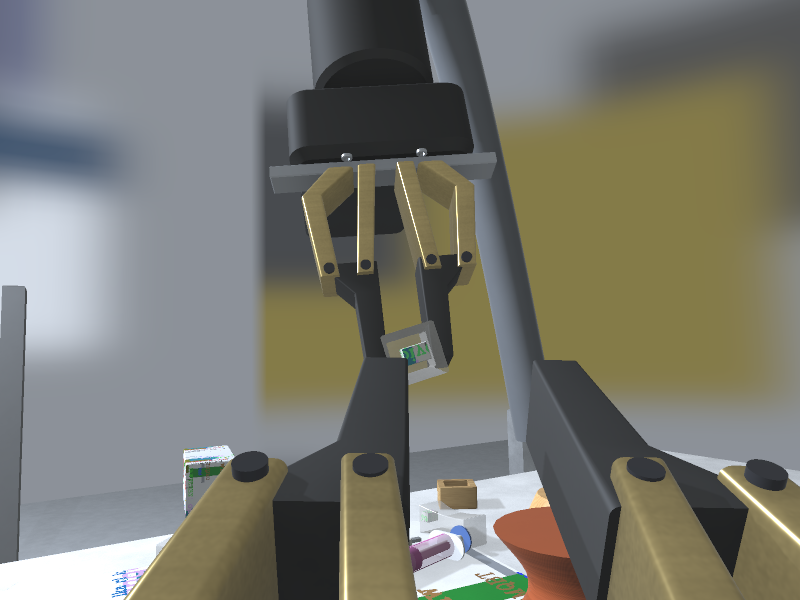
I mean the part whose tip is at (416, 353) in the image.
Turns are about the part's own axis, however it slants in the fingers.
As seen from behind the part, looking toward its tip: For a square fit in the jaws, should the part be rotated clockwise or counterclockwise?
counterclockwise
